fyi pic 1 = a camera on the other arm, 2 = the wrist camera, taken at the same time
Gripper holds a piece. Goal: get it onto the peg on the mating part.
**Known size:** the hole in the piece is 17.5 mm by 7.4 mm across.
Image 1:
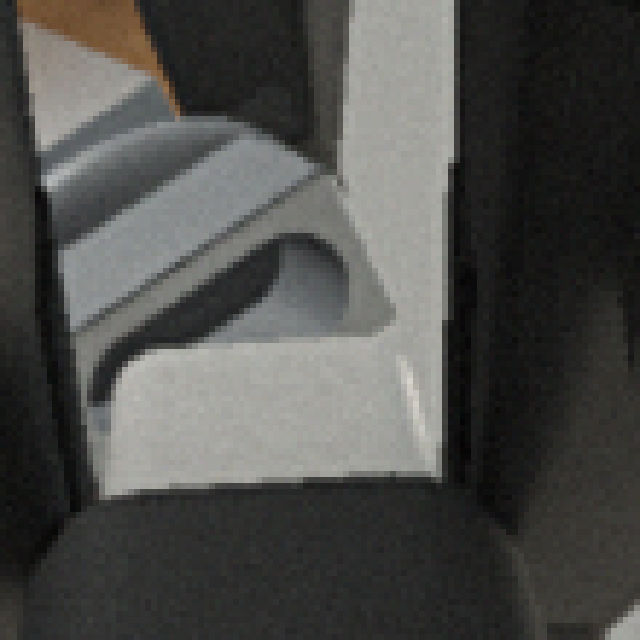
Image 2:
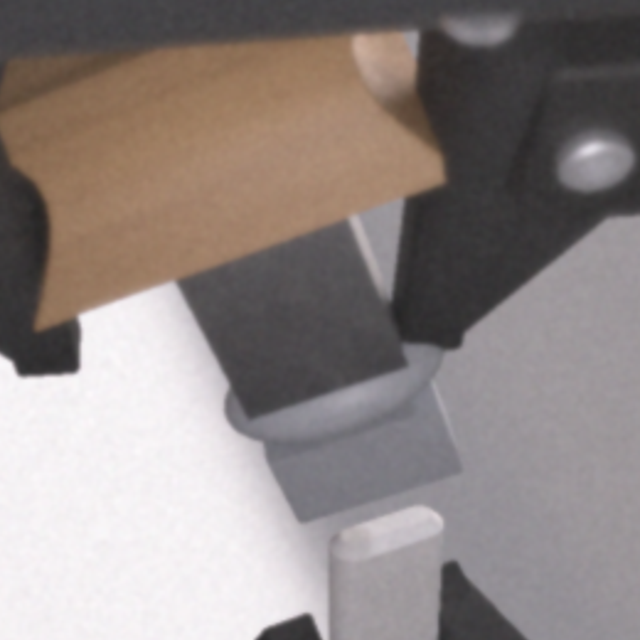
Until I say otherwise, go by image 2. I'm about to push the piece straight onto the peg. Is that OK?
Not yet. Tilt the piece's tail end 18° right and 13° farther from the camera, pivoting on its leading end. Twist it 24° counterclockwise, as seen from its tail end. Move the piece 1.8 mm right and 1.2 mm farther from the camera. Then slide it straight on.

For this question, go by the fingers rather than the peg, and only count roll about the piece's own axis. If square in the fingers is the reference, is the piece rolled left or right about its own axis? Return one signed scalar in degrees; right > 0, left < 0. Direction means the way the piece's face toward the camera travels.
+1
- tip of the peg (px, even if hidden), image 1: (262, 389)
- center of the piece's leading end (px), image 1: (221, 341)
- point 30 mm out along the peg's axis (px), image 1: (253, 249)
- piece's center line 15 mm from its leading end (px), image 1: (128, 283)
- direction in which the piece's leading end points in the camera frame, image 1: [0.40, 0.28, -0.87]
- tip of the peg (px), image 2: (386, 524)
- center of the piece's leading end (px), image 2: (374, 468)
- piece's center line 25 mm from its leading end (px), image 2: (306, 321)
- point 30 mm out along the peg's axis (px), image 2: (393, 316)
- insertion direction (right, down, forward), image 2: [0.04, 0.91, 0.42]
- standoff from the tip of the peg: 9.3 mm
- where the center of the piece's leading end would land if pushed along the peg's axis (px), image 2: (372, 529)
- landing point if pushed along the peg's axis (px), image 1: (222, 390)

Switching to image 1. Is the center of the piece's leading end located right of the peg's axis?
no
